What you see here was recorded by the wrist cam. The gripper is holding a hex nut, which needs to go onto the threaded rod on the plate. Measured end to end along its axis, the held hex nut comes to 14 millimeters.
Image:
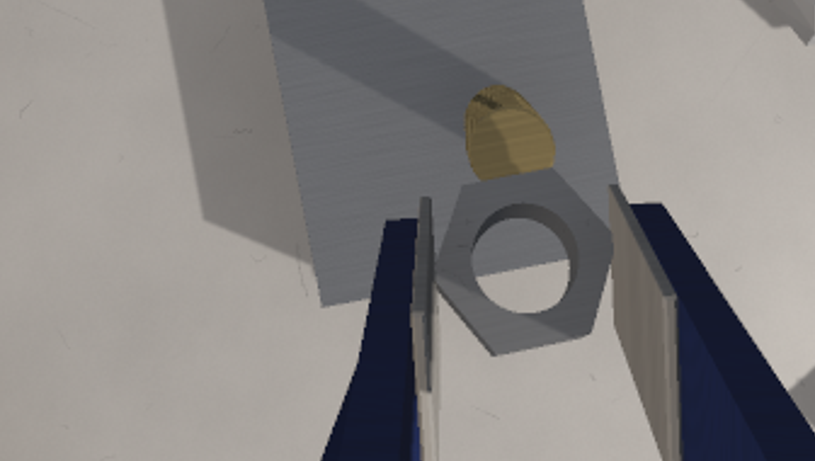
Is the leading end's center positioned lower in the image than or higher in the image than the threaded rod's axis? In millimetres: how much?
18.5 mm lower
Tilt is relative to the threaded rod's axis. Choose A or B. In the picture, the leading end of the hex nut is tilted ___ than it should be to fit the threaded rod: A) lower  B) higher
A
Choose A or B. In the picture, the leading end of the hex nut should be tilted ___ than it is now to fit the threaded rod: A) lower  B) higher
B
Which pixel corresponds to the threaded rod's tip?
(511, 150)
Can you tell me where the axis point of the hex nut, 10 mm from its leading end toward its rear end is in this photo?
(523, 260)
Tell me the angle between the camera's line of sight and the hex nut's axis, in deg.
8
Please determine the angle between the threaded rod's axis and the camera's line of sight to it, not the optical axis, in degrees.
8
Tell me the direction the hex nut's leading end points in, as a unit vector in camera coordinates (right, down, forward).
[-0.01, 0.38, 0.92]
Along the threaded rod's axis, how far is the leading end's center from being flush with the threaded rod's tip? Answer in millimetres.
Can't tell exactly from nearly end-on: roughly 2 to 21 mm. A side view would help.
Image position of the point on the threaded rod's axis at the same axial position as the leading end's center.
(514, 157)
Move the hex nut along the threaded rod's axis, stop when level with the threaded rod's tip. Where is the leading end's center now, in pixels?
(516, 256)
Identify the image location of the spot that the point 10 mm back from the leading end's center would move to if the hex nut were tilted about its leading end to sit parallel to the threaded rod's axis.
(523, 284)
